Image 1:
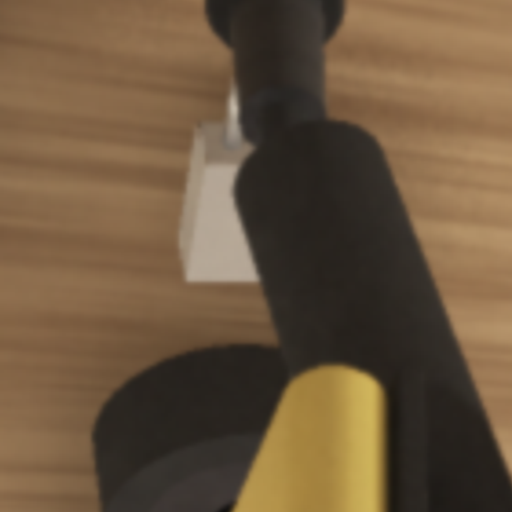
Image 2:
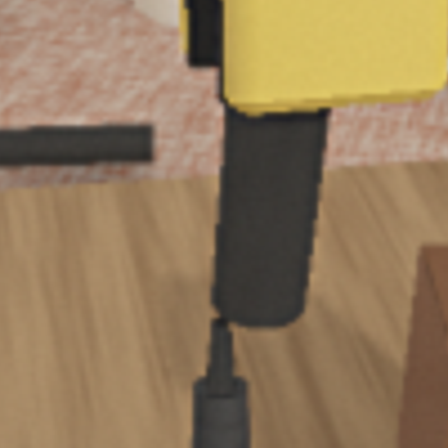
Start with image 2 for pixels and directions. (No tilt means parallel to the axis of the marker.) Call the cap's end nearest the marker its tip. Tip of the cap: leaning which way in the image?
Left
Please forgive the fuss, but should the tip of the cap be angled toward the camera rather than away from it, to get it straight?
Yes
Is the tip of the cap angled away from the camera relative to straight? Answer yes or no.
yes
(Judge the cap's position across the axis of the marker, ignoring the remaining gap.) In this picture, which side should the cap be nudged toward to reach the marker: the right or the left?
It should be nudged toward the left.
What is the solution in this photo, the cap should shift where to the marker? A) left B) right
A
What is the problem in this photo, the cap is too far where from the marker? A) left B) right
B
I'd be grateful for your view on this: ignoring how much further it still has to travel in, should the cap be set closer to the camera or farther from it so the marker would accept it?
closer
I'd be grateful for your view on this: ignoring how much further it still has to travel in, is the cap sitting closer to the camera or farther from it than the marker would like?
farther
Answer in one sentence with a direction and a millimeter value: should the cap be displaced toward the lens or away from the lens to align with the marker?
It should be displaced 0.7 mm toward the lens.
